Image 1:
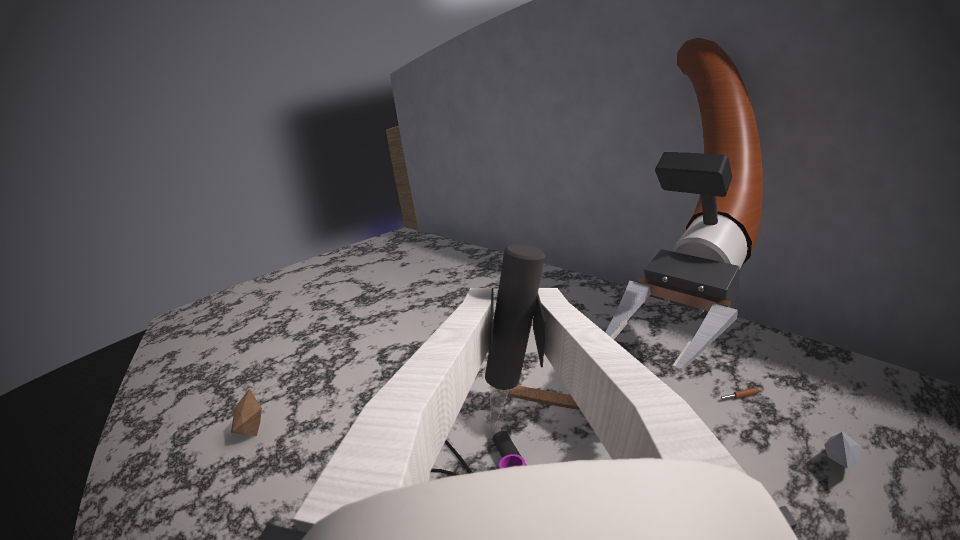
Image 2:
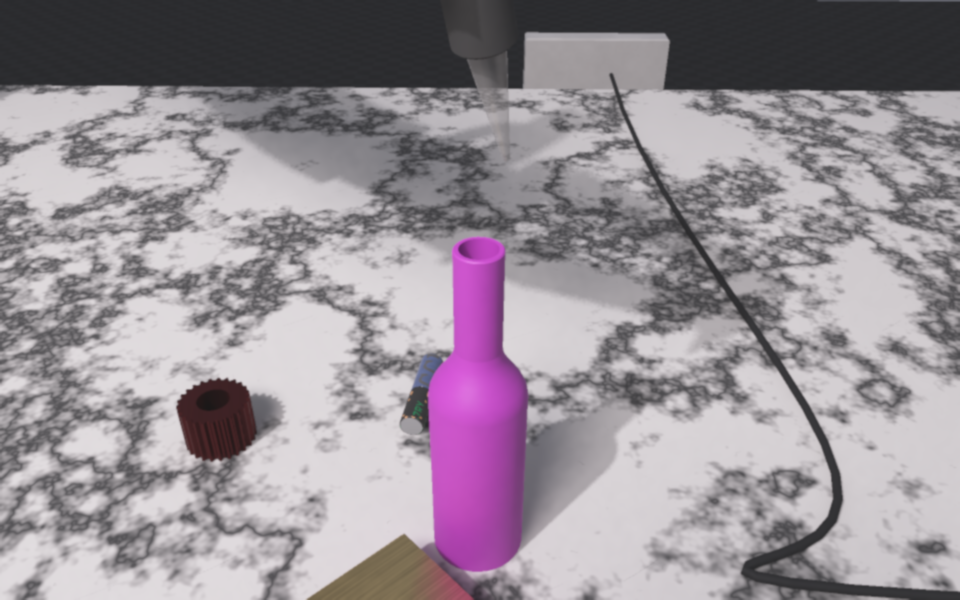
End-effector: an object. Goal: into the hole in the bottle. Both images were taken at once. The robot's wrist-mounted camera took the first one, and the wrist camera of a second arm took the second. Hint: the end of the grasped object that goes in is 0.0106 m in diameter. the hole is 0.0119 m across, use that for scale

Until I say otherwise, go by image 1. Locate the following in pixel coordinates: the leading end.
[492, 429]
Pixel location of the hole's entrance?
[511, 463]
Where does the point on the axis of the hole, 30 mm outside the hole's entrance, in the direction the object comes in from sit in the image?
[505, 427]
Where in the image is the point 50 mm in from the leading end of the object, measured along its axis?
[506, 352]
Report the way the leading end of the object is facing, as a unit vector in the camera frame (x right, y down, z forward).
[-0.12, 0.92, 0.37]
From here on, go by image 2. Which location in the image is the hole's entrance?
[478, 249]
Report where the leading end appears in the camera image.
[506, 158]
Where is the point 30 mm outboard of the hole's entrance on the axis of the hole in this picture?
[479, 150]
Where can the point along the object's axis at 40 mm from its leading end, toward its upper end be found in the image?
[480, 20]
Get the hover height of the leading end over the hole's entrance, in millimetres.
26.1 mm
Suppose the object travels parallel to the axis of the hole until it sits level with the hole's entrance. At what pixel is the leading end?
[504, 242]
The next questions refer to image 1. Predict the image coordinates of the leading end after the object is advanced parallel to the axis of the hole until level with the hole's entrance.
[498, 460]
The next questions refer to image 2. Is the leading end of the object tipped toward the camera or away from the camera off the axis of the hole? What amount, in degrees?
Away, 12 degrees
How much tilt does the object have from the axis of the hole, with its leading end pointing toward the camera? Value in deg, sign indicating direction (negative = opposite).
-12
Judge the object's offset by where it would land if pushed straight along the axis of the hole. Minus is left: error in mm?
7.3 mm
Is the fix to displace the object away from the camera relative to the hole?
No
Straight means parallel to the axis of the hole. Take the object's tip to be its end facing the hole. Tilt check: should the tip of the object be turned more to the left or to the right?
left
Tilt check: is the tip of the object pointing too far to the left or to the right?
right
